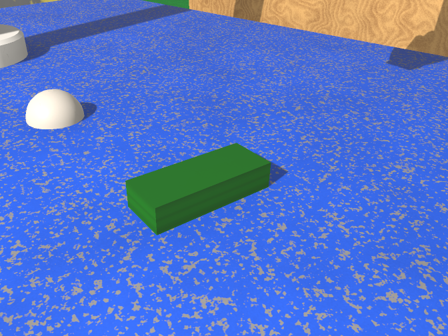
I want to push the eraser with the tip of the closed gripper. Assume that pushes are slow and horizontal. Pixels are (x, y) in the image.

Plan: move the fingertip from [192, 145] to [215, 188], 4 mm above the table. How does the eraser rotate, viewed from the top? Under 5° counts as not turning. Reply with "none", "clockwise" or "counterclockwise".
clockwise
